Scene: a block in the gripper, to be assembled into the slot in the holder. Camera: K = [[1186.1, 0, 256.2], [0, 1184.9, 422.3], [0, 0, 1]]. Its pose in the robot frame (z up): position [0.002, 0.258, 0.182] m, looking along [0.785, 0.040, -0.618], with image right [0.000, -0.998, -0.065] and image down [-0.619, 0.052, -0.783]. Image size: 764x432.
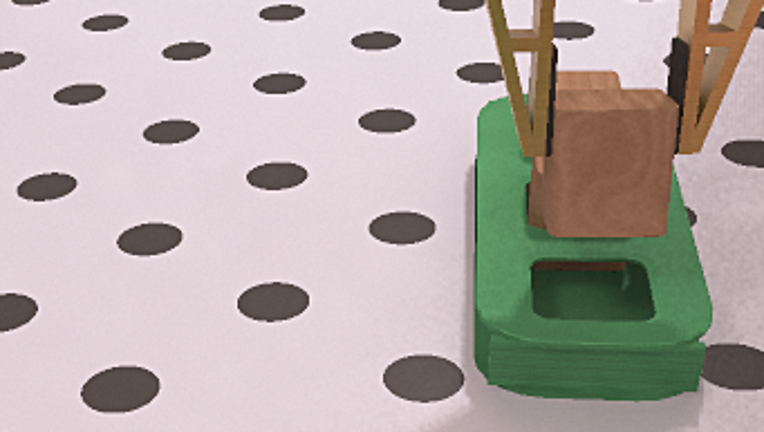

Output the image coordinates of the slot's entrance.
(591, 285)
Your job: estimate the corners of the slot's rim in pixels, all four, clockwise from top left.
(529, 254), (645, 256), (658, 318), (533, 315)
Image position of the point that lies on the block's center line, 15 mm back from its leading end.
(605, 160)
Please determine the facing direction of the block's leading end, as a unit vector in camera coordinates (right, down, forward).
[0.04, 0.91, 0.42]
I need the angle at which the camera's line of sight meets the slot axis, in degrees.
59
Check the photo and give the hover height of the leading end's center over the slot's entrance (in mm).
18.2
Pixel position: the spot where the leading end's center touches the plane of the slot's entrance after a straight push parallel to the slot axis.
(592, 285)
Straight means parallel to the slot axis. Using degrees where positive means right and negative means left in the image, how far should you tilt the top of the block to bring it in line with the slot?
3°
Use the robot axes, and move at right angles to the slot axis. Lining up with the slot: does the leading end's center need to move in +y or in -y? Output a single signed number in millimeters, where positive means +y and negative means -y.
0.3
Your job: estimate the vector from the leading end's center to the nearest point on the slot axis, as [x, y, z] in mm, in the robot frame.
[0.1, 0.3, 0.0]
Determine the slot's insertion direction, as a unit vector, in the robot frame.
[0.00, 0.00, -1.00]
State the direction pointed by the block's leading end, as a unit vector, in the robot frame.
[-0.23, 0.02, -0.97]
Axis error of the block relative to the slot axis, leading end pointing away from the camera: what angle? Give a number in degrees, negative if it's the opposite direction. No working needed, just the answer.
-13
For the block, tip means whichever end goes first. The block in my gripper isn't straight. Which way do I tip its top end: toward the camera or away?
Toward the camera.
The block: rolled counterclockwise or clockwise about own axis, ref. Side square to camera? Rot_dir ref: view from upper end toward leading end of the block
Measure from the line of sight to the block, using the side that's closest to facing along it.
counterclockwise
